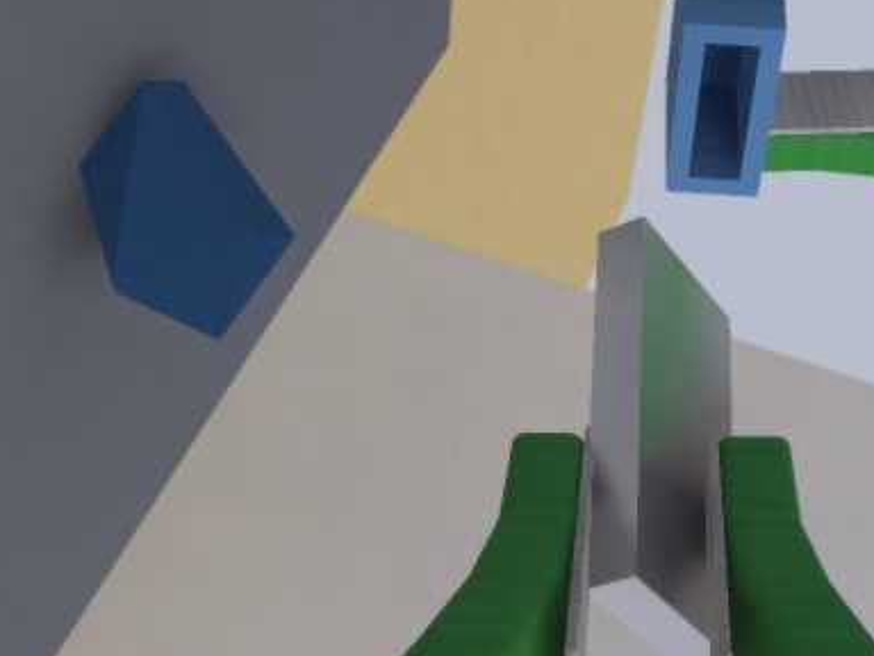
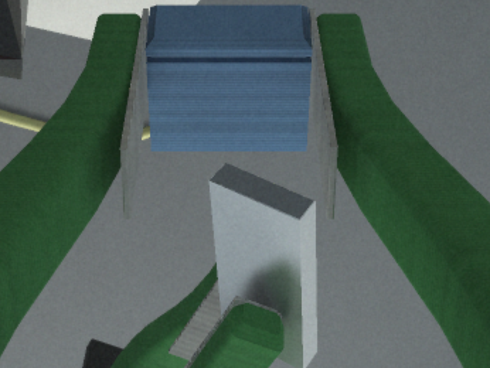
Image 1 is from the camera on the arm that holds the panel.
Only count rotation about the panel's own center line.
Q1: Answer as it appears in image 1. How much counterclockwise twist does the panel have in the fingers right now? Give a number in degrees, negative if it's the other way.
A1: +30
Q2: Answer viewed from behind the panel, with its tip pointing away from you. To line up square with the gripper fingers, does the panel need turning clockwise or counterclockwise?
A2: Clockwise
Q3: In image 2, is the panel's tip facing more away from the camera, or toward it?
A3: Toward
